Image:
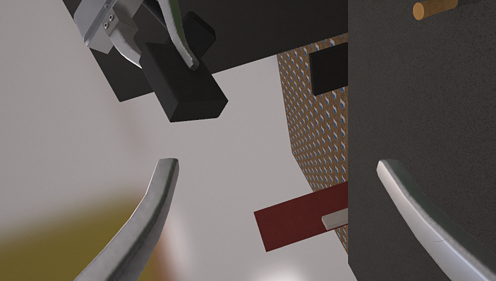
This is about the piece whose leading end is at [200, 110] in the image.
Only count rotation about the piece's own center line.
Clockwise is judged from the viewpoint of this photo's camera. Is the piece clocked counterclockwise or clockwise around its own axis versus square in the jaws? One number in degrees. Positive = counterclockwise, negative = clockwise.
19
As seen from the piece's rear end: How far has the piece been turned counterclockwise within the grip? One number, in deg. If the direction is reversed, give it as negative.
-19
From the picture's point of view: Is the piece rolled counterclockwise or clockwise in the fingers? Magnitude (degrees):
Counterclockwise, 19°
